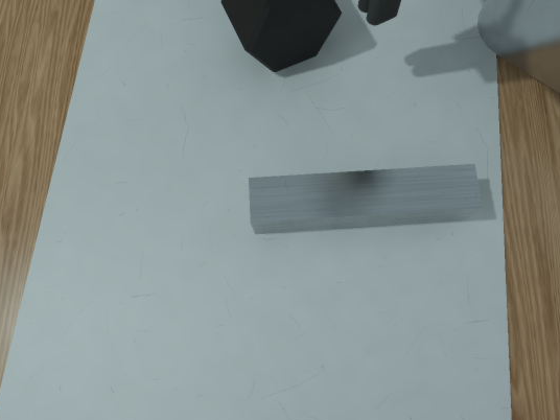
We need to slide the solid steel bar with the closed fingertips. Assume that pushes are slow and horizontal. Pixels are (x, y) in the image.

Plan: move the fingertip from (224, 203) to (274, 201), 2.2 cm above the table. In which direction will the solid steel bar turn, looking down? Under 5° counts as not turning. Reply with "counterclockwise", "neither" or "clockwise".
neither
